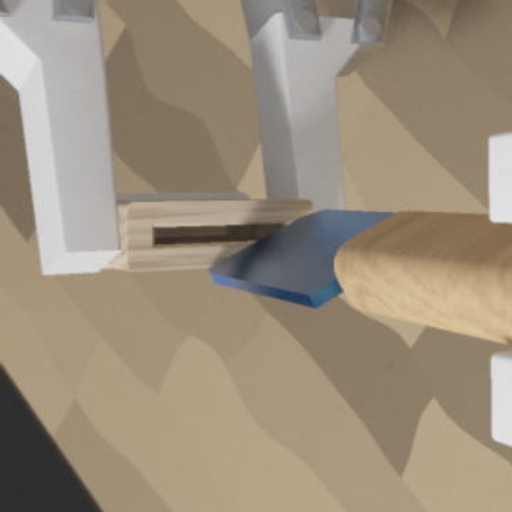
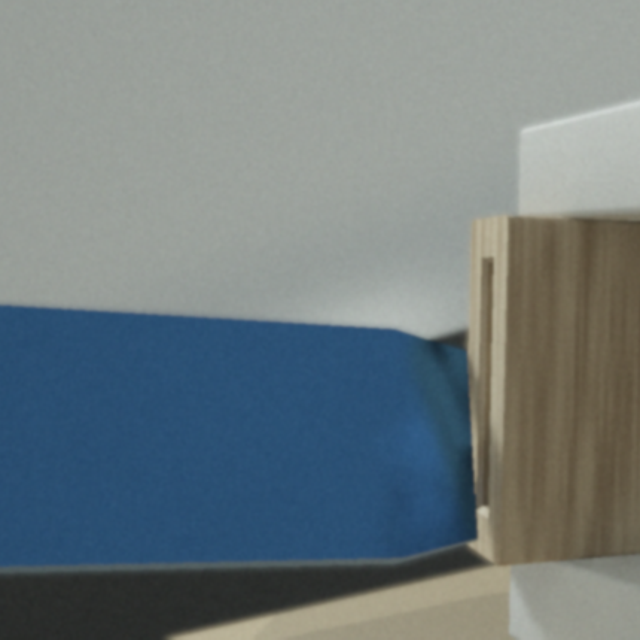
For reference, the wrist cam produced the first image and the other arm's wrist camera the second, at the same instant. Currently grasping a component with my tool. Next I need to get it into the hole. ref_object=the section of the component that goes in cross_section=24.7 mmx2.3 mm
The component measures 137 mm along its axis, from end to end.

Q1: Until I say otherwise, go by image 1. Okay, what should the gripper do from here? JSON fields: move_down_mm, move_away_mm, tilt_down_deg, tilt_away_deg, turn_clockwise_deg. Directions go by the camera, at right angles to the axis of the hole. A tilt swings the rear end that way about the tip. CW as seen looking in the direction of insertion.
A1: {"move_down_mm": -1.3, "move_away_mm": -6.4, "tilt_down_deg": -1, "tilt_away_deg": 3, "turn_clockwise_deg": 27}
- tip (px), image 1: (258, 243)
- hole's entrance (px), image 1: (225, 233)
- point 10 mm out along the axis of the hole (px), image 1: (244, 235)
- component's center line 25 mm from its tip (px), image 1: (303, 249)
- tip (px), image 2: (471, 443)
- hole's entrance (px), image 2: (484, 385)
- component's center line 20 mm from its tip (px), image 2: (274, 439)
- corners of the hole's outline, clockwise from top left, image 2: (482, 262), (492, 262), (486, 512), (477, 506)
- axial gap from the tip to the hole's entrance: 1 mm
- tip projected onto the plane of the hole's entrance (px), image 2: (477, 442)
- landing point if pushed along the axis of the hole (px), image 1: (257, 243)
